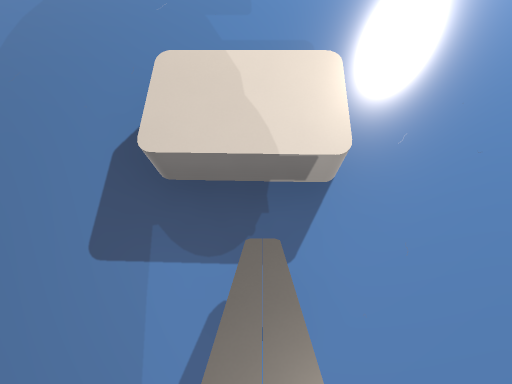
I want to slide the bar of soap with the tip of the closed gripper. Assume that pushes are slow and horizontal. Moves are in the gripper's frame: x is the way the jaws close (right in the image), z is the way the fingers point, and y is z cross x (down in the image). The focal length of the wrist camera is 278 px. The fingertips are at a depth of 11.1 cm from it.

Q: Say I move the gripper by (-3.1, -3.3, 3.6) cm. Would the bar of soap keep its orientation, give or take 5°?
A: No
